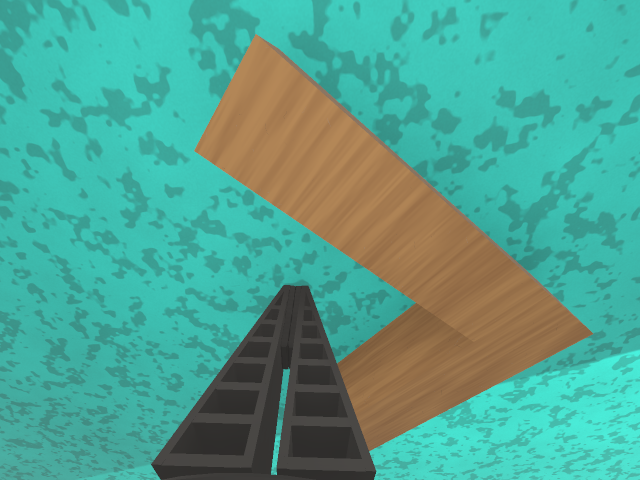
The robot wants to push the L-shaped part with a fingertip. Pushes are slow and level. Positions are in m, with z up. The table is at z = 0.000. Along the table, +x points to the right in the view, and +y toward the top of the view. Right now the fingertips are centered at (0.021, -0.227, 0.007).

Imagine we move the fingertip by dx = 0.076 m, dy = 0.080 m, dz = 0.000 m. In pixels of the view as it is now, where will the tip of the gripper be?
(524, 107)

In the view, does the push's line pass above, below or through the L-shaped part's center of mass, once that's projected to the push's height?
Above it

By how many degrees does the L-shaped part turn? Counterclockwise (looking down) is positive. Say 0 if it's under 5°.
-33

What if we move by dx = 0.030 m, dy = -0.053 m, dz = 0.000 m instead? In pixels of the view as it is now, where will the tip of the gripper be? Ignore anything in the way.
(353, 368)

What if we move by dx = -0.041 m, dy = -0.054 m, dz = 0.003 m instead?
(227, 372)

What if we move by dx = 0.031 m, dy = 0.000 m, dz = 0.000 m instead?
(362, 297)
